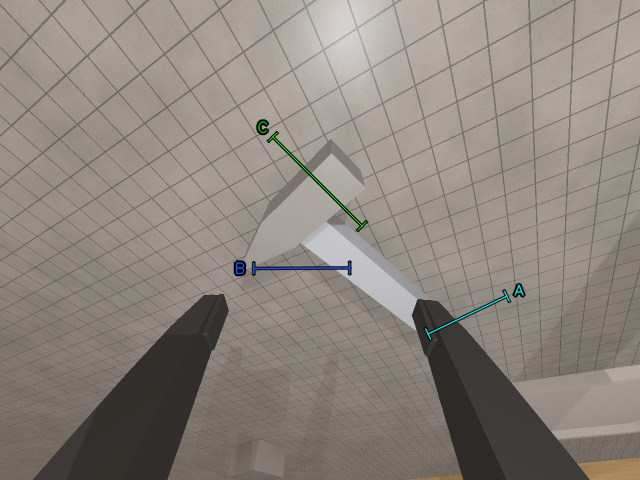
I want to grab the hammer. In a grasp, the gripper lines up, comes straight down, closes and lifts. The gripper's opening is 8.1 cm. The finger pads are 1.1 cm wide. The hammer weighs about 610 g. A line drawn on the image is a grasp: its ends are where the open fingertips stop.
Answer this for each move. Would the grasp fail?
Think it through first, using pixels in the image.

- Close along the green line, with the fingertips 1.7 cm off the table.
Open fingertips: (272, 137) and (362, 226)
Way in: clear.
The fingers overlap it by 1.2 cm from their tips.
Width at the pads: 2.8 cm
Once gripped, the pads press on it head-on.
Weight: about 610 g
Center of mass: (312, 219), 2.7 cm horizontally from the middle of where it's gripped
The pads can hold that.
Answer: No
